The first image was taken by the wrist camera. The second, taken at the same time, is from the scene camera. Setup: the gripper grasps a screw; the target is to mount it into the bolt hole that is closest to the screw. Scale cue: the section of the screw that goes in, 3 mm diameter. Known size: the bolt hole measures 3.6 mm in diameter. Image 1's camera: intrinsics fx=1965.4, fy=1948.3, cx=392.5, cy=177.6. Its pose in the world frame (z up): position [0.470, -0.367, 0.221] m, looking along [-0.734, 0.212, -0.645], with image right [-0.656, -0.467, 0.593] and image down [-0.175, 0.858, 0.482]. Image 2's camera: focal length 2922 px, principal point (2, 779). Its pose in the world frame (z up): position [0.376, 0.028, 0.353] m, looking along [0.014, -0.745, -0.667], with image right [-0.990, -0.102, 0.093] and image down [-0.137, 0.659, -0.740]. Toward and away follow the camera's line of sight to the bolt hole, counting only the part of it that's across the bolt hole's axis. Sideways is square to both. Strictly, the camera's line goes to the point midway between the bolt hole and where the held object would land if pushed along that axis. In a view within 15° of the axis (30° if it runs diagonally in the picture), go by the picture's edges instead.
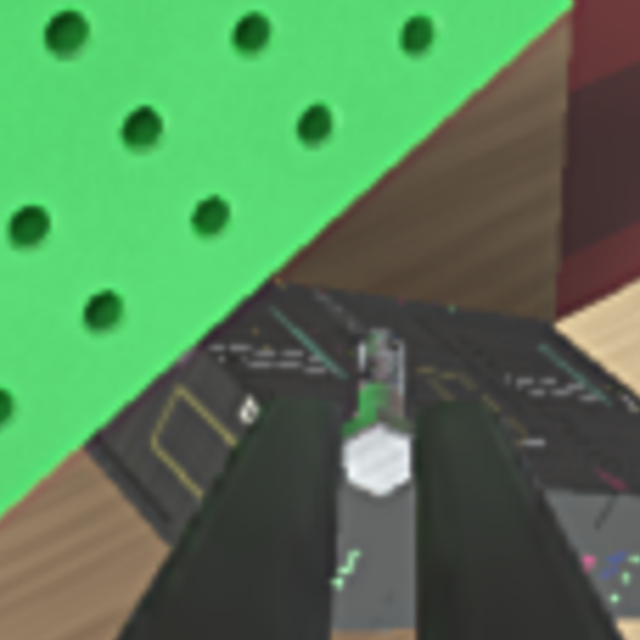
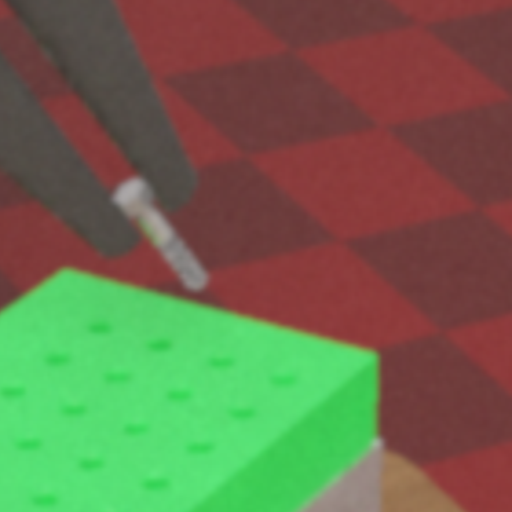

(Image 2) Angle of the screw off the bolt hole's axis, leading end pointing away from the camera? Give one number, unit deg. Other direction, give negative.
8
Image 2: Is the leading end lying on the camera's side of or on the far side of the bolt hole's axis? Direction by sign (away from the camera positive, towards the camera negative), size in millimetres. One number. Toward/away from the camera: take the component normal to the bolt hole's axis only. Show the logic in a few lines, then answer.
Image 2: leading end at (198, 282), bolt hole at (199, 446)
Image 1: leading end at (381, 347), bolt hole at (213, 217)
Let g be the gap along the axis, d the offset away from image 2's camera, and s the offset to the right in image 2
s ≈ 0.1 mm
In image 2 it looks 22.7 mm out along the axis: 0.87 g + 0.5 d = 22.7
In image 1 it looks -0.7 mm across the axis (down is positive): -0.92 d - 0.39 s = -0.7
Solving: g = 25.7 mm, d = 0.7 mm
Answer: 0.7
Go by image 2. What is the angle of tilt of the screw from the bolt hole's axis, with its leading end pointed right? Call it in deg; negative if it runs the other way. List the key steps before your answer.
Leading end at (198, 282)
10 mm back along its center line: (160, 232)
If it were straight, that would be at (198, 216)
The difference has a component of 38.3 px left
At about 7.26 px/mm, that's 38.3 / 7.26 = 5.3 mm
Its tail end leans asin(5.3 / 10) = 32° that way, so its leading end points right
Answer: 32
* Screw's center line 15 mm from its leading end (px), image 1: (378, 440)
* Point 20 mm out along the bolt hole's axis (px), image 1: (335, 321)
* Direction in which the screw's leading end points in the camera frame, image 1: [0.00, -0.32, 0.95]
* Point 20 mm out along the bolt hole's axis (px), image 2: (198, 322)
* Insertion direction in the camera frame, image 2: [0.05, 0.81, 0.59]
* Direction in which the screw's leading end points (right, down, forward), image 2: [0.57, 0.60, 0.56]
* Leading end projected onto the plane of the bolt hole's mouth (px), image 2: (200, 443)
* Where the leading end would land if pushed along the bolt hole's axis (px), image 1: (217, 210)
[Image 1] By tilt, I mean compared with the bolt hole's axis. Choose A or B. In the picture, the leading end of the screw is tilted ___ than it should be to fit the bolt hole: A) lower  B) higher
B
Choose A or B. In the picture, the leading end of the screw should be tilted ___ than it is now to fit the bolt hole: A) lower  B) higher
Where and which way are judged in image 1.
A
